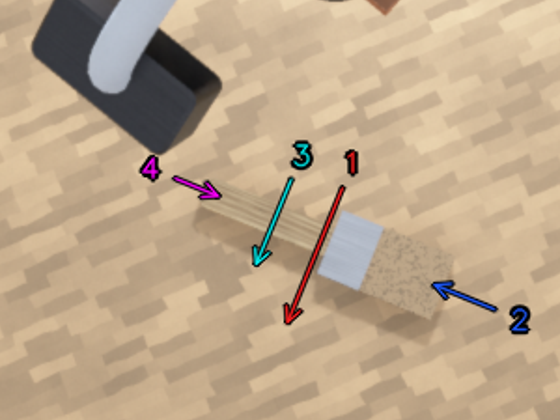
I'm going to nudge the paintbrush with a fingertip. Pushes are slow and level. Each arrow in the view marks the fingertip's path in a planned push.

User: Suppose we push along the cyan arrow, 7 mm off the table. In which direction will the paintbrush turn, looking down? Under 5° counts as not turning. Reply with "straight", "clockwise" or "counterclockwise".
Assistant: counterclockwise
